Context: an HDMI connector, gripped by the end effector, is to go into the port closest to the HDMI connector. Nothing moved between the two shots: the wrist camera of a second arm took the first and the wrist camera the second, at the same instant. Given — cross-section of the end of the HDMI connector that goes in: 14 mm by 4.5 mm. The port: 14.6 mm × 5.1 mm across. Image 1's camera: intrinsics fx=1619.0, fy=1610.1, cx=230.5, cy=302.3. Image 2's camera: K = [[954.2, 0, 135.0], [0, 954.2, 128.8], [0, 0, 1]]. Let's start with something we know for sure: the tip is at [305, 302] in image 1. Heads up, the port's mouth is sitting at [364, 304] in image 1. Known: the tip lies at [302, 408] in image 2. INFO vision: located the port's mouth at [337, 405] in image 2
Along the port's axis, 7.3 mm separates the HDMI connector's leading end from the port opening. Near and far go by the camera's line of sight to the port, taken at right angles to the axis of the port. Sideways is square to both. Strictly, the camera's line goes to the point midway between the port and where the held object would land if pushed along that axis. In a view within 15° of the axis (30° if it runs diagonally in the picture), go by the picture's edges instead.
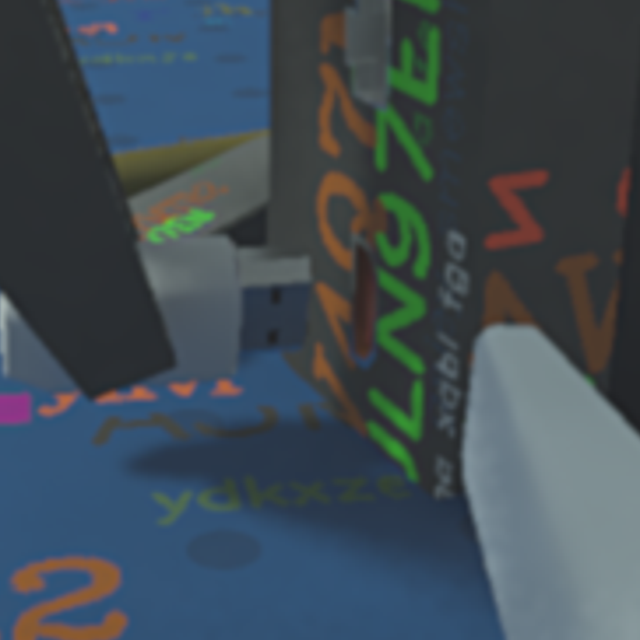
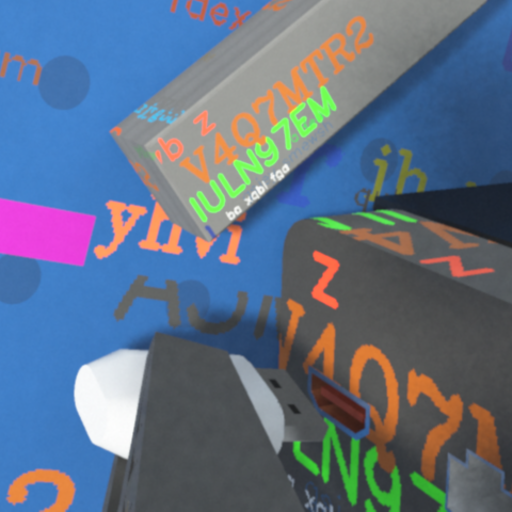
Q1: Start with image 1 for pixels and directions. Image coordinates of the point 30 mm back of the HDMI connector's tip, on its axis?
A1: [54, 323]

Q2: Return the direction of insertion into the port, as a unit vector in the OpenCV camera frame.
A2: [0.92, -0.16, 0.36]

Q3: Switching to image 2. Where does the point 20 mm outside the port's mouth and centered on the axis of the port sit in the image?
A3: [227, 427]

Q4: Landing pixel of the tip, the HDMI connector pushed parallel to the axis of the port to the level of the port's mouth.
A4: [341, 400]

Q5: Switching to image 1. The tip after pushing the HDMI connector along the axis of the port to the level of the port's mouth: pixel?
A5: [359, 293]

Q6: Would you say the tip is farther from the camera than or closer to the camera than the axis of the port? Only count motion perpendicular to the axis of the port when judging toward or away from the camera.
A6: farther

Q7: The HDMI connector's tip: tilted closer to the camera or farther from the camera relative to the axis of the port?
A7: closer

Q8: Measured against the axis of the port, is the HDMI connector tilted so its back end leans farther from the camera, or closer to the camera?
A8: farther

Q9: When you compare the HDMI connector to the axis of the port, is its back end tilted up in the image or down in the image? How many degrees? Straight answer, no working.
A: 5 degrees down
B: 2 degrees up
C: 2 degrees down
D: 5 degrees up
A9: D

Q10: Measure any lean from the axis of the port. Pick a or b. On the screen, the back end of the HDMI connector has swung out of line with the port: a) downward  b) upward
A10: b

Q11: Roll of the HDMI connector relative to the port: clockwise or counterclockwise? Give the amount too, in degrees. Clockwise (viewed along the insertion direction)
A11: clockwise, 15 degrees

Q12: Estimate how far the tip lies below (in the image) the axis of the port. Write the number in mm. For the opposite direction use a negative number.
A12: -1.5

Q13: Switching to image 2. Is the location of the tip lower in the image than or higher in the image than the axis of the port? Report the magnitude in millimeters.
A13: higher, 0.5 mm
